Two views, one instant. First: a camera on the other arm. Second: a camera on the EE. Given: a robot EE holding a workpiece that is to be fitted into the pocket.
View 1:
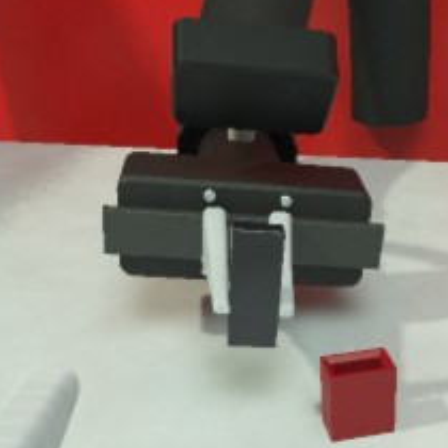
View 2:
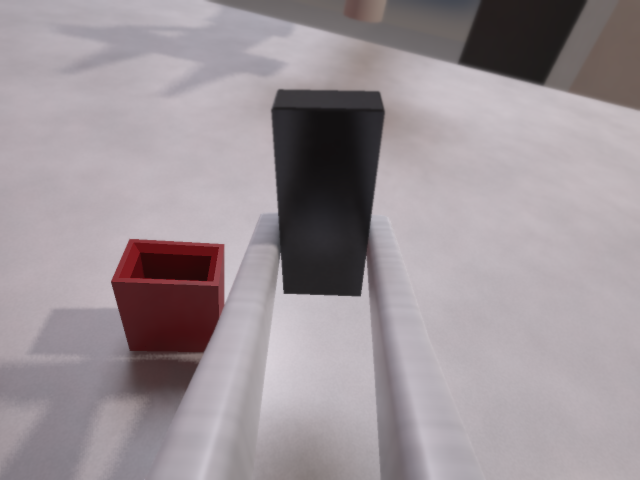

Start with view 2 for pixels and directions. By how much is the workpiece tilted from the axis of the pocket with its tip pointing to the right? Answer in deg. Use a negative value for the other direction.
8
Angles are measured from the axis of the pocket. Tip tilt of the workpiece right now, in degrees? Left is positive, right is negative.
-8°
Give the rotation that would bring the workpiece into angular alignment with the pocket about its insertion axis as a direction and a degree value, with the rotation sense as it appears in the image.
anticlockwise 7 deg
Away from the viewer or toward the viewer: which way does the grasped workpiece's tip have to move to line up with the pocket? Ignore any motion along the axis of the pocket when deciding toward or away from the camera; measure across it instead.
Away
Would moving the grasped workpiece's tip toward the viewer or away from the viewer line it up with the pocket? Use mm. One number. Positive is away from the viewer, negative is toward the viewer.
14.5
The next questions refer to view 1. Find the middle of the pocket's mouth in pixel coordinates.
(357, 362)
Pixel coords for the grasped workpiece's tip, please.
(251, 342)
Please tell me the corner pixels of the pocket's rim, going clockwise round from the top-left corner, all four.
(330, 359), (378, 352), (385, 365), (336, 372)
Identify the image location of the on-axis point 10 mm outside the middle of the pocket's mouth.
(357, 340)
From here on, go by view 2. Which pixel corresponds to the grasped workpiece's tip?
(322, 282)
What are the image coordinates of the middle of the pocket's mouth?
(172, 261)
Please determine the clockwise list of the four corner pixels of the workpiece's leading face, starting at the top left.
(286, 268), (359, 271), (360, 297), (283, 294)
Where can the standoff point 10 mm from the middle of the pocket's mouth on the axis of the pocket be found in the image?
(168, 233)
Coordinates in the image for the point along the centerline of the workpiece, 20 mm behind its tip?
(324, 221)
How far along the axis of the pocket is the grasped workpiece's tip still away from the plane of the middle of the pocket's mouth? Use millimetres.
8.2 mm
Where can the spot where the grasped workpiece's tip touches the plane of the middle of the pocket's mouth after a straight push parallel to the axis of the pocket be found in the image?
(317, 303)
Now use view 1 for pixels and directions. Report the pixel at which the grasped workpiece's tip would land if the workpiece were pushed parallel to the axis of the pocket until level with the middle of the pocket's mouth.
(252, 360)
